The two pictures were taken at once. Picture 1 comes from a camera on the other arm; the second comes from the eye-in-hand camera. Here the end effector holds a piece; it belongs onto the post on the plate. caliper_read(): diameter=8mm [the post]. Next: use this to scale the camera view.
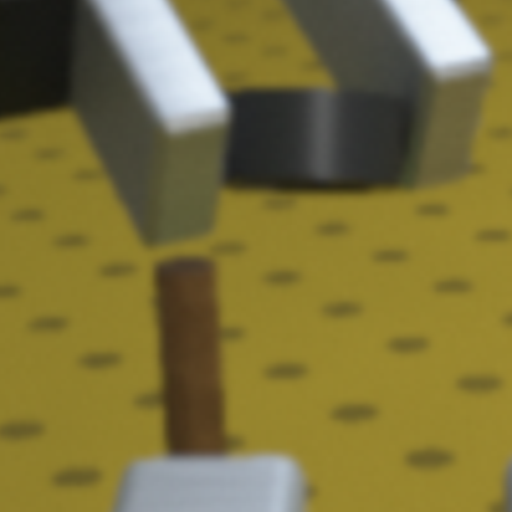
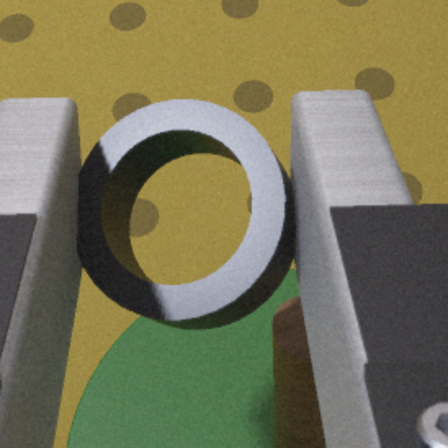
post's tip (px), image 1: (185, 265)
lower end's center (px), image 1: (300, 187)
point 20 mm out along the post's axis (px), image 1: (175, 112)
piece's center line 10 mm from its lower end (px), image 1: (301, 107)
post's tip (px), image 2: (304, 326)
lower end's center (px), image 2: (198, 223)
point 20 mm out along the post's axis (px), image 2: (306, 253)
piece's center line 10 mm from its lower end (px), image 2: (177, 207)
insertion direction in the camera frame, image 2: [0.07, 0.64, 0.76]
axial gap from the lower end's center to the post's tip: 10.6 mm
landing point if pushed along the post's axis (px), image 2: (203, 262)
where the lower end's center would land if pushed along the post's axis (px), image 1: (304, 268)

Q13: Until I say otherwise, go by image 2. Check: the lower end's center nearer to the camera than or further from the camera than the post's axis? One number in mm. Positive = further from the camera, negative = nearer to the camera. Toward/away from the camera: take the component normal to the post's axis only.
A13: 9.4

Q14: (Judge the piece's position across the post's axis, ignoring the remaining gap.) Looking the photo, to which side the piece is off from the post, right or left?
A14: Left

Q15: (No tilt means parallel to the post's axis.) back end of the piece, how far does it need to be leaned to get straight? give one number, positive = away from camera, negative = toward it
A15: +16.2°

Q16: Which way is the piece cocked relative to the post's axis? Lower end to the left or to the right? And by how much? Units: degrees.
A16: right, 10.8 degrees

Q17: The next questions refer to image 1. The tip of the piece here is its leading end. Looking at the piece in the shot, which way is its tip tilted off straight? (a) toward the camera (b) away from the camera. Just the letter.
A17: a

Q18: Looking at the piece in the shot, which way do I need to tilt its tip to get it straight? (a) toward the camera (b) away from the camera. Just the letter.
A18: b
